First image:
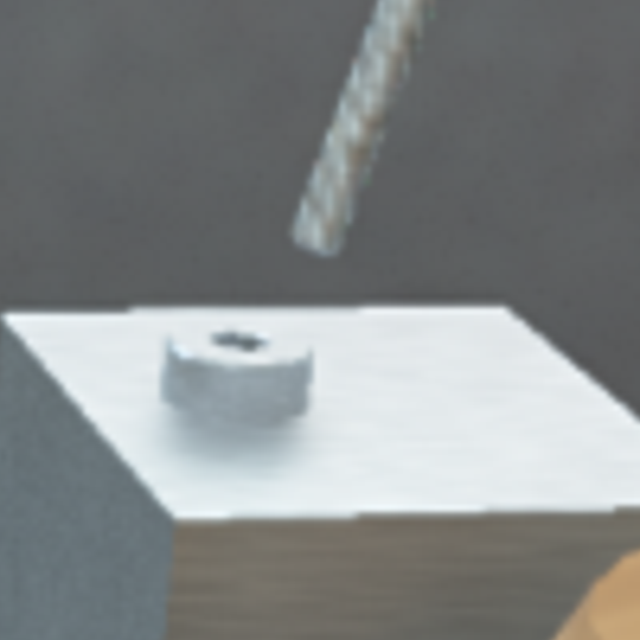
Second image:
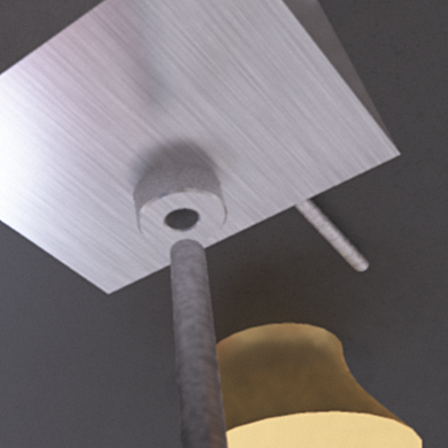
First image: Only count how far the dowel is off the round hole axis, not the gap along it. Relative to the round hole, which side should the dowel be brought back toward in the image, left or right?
Left
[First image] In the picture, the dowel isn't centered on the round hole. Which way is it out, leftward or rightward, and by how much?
Rightward, 6.0 mm
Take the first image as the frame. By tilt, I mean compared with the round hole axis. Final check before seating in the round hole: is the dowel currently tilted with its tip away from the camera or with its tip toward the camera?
It is tilted with its tip 2.5° toward the camera.
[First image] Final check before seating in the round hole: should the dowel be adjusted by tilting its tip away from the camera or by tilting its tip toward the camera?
It should be adjusted by tilting its tip 2.5° away from the camera.
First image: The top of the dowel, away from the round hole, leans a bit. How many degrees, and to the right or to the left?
14.5° to the right
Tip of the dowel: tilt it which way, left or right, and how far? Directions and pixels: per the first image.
14.5° to the right
